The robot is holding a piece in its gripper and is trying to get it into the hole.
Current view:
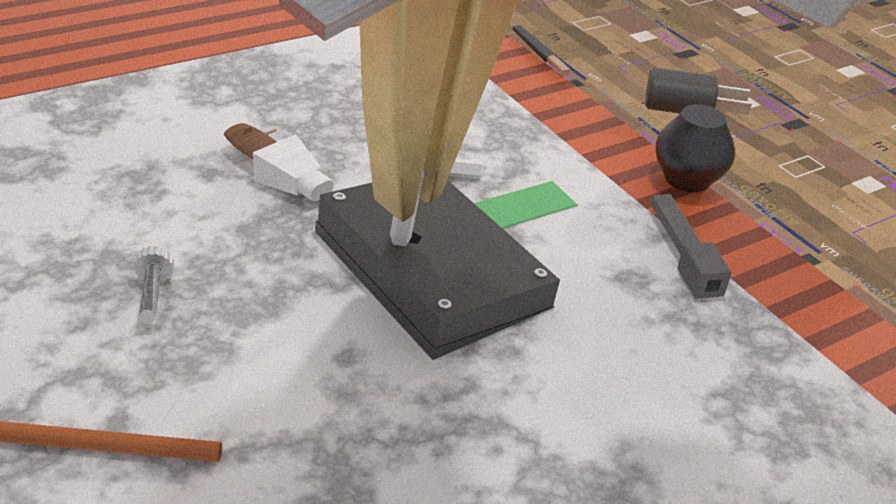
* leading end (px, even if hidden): (400, 238)
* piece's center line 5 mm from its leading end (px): (401, 230)
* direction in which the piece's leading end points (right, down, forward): [-0.16, 0.60, 0.78]
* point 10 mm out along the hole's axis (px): (414, 215)
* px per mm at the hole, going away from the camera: 1.5
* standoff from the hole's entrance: 1 mm
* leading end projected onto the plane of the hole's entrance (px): (399, 241)
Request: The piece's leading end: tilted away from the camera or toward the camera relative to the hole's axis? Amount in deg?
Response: away, 16 degrees
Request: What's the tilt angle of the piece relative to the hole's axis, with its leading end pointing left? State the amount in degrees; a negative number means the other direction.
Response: 2
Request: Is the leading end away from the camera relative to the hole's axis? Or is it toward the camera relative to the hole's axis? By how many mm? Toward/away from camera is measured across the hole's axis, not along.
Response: toward, 4 mm
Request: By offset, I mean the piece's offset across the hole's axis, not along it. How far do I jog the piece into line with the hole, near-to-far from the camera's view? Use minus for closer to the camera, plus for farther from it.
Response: +4 mm
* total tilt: 17 degrees
